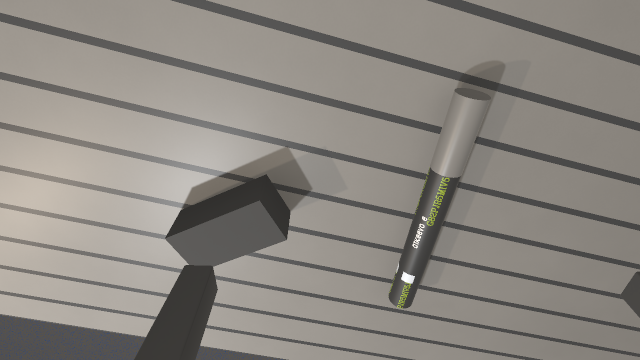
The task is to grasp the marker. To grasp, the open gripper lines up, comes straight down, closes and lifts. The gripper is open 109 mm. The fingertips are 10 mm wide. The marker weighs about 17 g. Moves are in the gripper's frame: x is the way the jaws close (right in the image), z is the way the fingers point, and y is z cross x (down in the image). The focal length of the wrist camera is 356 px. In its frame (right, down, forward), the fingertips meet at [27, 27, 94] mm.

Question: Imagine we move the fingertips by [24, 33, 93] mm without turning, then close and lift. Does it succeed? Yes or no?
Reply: Yes
